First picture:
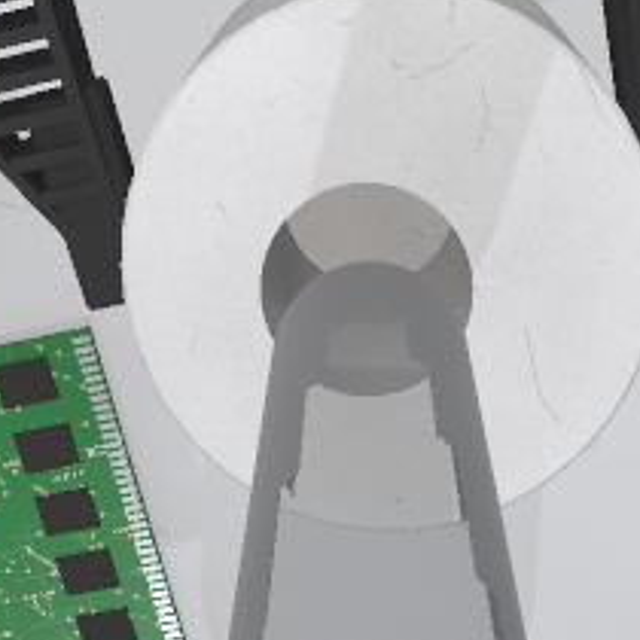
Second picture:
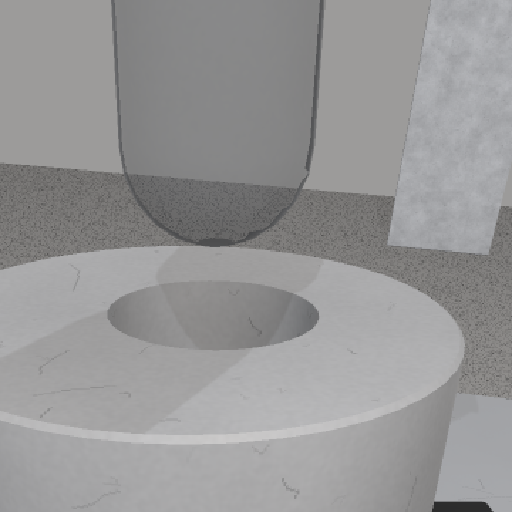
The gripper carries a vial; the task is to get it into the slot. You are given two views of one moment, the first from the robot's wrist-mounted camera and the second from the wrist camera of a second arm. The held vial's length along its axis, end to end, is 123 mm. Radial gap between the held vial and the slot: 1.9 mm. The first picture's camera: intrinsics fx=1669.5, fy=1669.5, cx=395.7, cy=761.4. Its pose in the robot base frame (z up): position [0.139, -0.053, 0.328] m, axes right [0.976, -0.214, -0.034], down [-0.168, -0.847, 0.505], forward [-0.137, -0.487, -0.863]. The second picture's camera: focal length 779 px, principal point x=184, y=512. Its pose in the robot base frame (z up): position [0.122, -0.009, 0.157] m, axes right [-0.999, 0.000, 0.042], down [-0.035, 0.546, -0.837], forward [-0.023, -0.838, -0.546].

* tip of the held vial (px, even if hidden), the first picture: x=369, y=335
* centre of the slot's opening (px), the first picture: x=366, y=292
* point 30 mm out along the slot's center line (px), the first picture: x=364, y=366
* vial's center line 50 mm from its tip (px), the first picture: x=373, y=487
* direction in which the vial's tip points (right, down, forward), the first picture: [-0.02, -0.50, 0.87]
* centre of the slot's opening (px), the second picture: x=212, y=311
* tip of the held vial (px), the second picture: x=215, y=242
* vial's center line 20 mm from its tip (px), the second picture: x=217, y=49
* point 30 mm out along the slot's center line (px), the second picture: x=218, y=20
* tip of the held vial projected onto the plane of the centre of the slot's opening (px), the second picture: x=214, y=303
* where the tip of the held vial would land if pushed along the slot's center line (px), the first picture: x=370, y=318
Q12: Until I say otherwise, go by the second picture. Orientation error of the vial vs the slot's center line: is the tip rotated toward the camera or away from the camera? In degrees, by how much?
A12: toward, 0.1°
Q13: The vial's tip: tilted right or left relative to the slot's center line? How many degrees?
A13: right, 0.7°
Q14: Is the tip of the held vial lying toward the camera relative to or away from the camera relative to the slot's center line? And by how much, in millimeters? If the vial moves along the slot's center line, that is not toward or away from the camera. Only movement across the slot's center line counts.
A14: away, 3.2 mm
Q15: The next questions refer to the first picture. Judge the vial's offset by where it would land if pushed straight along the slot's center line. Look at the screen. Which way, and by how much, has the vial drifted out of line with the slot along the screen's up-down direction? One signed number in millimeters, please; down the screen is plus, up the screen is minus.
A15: +3.1 mm
